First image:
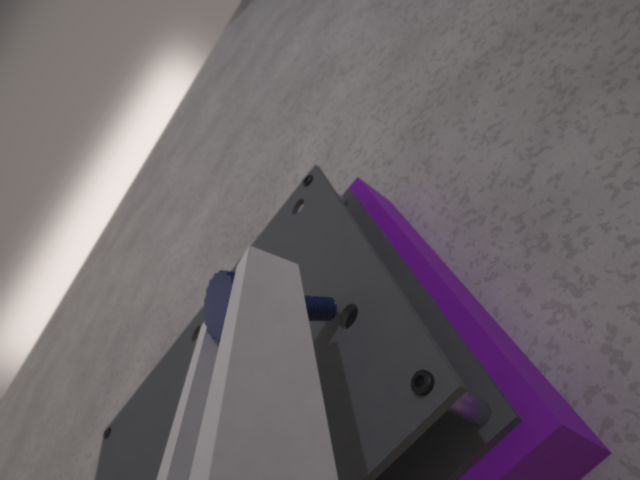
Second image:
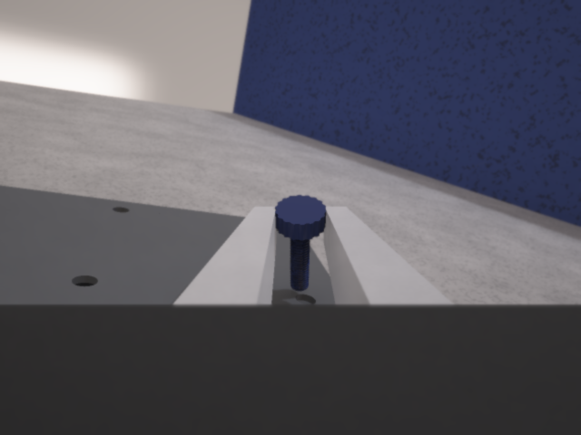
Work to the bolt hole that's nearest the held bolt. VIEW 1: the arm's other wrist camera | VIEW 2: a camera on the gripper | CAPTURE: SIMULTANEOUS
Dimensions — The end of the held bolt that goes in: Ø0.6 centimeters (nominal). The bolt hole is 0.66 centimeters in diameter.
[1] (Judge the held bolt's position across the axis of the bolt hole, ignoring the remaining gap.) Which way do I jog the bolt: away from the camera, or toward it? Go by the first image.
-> toward

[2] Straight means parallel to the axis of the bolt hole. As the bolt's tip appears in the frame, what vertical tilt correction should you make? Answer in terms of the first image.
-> Tip tilted down

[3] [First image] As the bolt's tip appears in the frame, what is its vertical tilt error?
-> Tip tilted up

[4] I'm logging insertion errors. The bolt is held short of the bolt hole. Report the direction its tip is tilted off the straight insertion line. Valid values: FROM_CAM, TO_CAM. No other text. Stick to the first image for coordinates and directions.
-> FROM_CAM

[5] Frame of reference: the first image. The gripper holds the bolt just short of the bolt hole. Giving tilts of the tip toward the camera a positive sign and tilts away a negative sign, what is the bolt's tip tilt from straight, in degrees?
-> -10.2°
